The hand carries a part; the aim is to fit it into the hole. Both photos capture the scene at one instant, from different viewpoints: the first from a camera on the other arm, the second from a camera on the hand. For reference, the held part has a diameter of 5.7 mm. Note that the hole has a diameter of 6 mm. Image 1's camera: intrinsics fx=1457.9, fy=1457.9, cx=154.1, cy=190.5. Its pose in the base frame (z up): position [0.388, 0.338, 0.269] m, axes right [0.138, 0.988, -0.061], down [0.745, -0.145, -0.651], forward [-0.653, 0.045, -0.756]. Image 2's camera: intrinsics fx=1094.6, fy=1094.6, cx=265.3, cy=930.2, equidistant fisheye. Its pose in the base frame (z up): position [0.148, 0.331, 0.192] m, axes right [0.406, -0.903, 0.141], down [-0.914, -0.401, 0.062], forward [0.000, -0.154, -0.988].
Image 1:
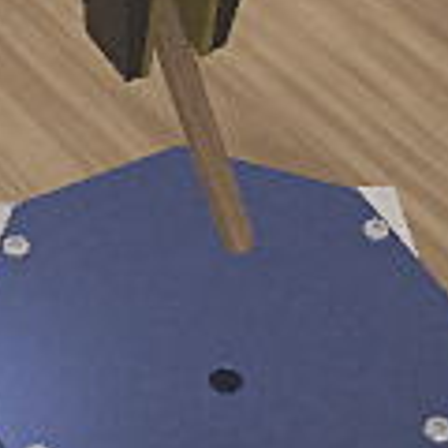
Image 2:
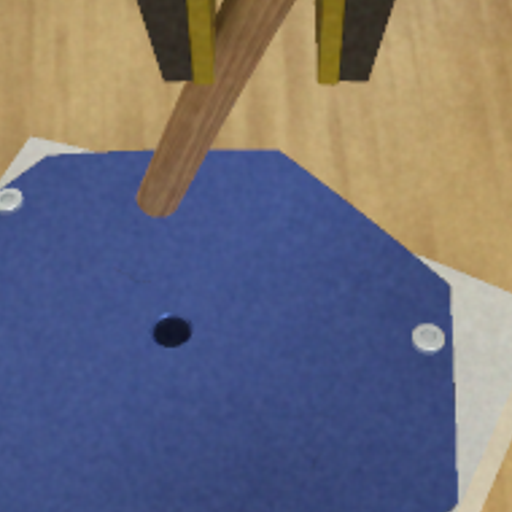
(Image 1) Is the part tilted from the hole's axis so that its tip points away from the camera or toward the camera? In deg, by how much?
1° toward

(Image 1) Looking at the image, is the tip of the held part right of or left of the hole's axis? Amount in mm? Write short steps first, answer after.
Tip at (239, 244), hole at (226, 379)
Gap along the axis ≈ 39.2 mm
Pushed straight in, it lands at (213, 371)
Its miss has a component of 14.5 px left
Scale that way ≈ 5.09 px/mm
Offset = 14.5 / 5.09 = 2.8 mm
So: 2.8 mm left

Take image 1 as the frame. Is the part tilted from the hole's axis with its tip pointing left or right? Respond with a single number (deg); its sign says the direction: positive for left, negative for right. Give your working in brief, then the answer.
Tip at (239, 244)
50 mm back along its center line: (164, 23)
If it were straight, that would be at (284, 34)
The difference has a component of 120.4 px left
At about 6.5 px/mm, that's 120.4 / 6.5 = 18.5 mm
Its back end leans asin(18.5 / 50) = 22° that way, so its tip points right
So: -22

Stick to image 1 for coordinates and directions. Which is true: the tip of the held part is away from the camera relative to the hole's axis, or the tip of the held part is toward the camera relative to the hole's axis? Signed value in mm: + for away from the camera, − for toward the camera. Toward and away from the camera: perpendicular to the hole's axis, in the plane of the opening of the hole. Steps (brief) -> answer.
Image 1: tip at (239, 244), hole at (226, 379)
Image 2: tip at (157, 200), hole at (171, 329)
Let g be the gap along the axis, d the offset away from image 1's camera, and s the offset to the right in image 1
s ≈ -2.9 mm
In image 1 it looks 23.7 mm out along the axis: 0.58 g + 0.81 d + 0.01 s = 23.7
In image 2 it looks 18.2 mm out along the axis: 0.53 g - 0.52 d + 0.68 s = 18.2
Solving: g = 39.2 mm, d = 1.2 mm
So: 1.2
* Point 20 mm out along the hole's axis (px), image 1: (240, 318)
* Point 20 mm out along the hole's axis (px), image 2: (160, 262)
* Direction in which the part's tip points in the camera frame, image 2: [-0.25, -0.27, 0.93]
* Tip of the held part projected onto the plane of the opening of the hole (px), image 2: (178, 343)

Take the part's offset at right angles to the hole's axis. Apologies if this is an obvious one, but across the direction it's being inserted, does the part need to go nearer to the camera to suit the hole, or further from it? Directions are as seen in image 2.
further

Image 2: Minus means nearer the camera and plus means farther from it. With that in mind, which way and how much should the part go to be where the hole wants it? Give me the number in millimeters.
+3.0 mm

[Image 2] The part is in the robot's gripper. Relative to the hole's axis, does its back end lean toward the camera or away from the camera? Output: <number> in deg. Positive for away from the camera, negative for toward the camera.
-18

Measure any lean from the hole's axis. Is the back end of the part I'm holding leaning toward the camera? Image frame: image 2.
Yes.
